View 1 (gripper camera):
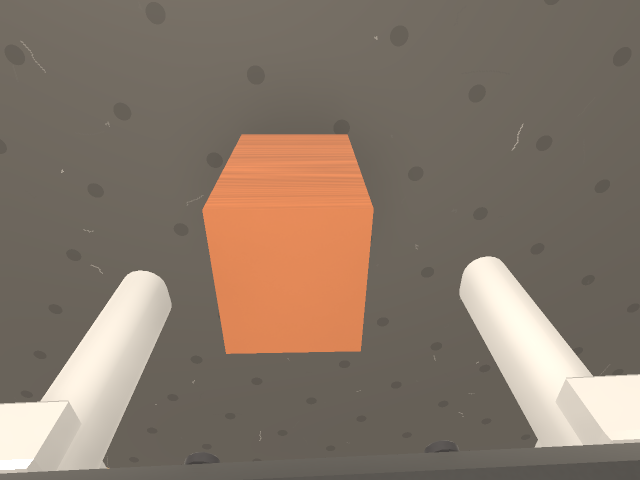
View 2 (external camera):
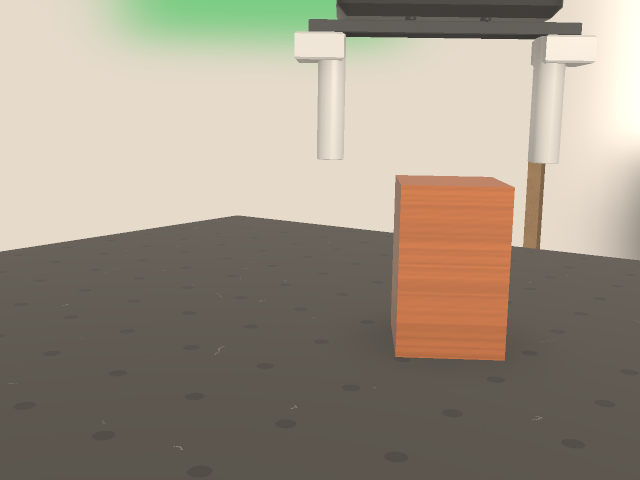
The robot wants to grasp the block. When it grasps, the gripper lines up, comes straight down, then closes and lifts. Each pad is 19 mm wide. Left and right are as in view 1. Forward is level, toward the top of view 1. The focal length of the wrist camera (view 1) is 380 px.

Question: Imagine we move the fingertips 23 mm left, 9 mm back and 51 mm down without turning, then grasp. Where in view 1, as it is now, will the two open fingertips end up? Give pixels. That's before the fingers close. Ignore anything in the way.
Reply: (156, 237) and (365, 228)

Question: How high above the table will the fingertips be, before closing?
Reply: 44 mm

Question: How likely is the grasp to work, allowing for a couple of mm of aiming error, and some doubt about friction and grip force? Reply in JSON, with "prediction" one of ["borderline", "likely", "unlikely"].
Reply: {"prediction": "likely"}

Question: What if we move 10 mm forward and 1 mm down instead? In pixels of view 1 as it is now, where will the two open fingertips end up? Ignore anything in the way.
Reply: (163, 266) and (465, 253)

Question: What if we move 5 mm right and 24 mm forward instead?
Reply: (170, 227) and (493, 215)

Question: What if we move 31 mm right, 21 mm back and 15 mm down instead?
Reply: (274, 309) and (515, 299)

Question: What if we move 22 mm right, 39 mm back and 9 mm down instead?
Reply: (254, 357) and (488, 346)

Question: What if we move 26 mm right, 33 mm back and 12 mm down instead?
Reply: (263, 340) and (498, 329)

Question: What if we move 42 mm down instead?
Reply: (200, 228) and (424, 219)

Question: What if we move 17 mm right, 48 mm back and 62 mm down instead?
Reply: (256, 290) and (433, 283)
